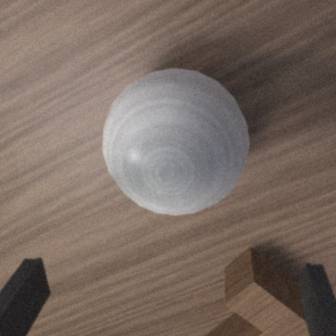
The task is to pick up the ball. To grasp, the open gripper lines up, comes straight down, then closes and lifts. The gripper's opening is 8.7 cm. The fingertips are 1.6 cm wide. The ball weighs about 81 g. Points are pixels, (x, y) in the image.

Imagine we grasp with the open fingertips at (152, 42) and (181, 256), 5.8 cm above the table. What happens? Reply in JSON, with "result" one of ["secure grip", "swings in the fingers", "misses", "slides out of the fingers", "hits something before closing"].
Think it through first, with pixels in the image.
Way in: clear.
The fingers overlap it by 0.5 cm from their tips.
They meet a corner or a slope.
That's too steep for friction to hold.
Answer: {"result": "slides out of the fingers"}
